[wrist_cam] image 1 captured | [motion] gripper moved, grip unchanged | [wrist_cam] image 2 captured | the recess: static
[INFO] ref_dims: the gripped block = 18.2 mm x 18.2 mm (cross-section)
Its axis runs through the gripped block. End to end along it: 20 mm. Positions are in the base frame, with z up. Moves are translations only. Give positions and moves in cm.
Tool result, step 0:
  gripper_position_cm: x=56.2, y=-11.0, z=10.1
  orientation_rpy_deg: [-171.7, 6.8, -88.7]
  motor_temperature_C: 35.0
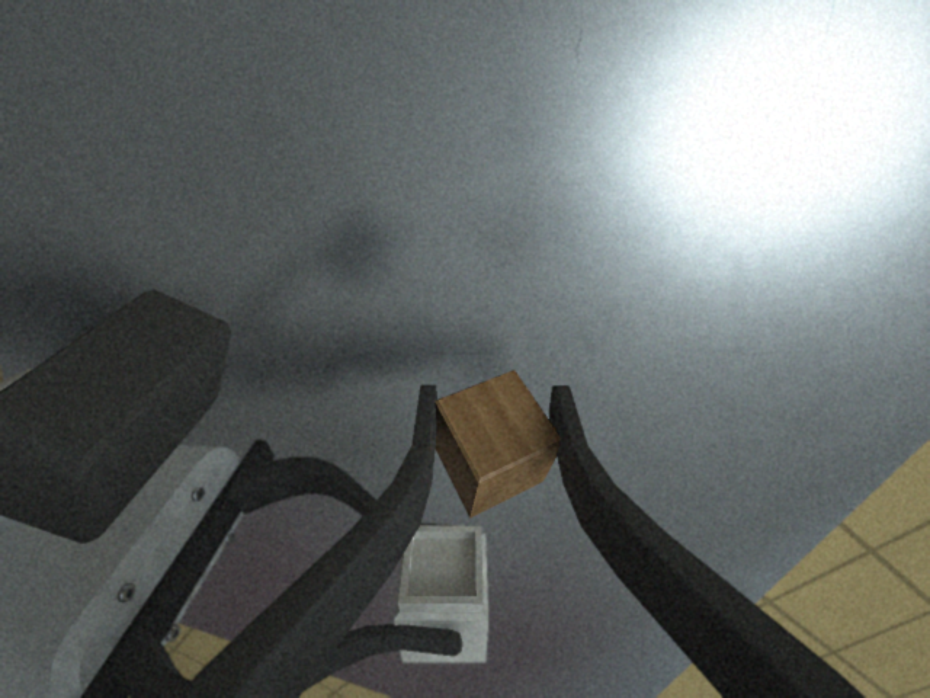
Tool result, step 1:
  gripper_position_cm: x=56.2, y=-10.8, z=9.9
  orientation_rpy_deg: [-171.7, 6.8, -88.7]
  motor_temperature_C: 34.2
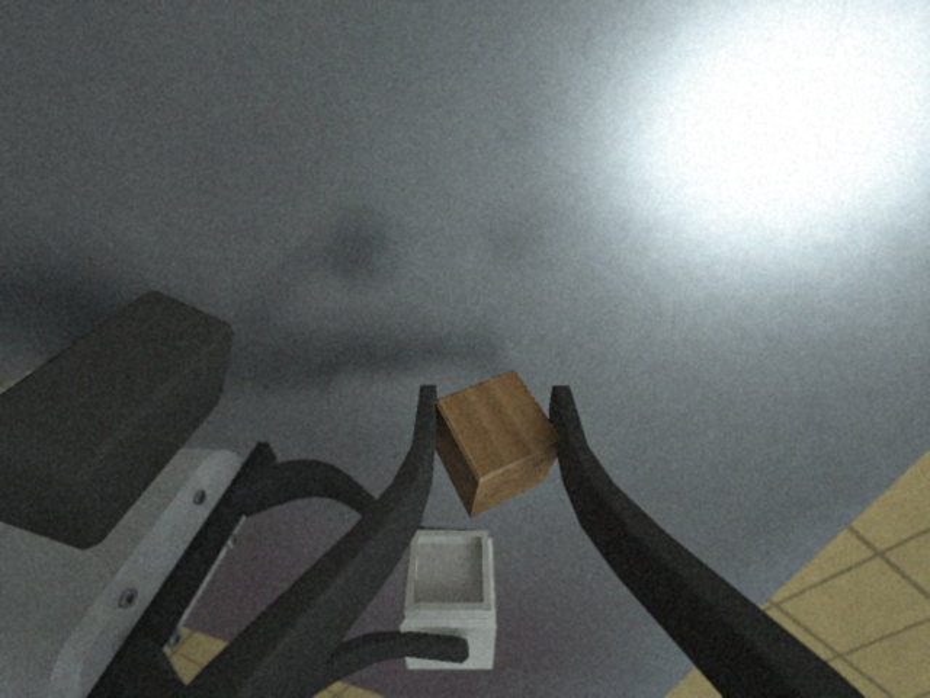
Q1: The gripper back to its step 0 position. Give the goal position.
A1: x=56.2, y=-11.0, z=10.1
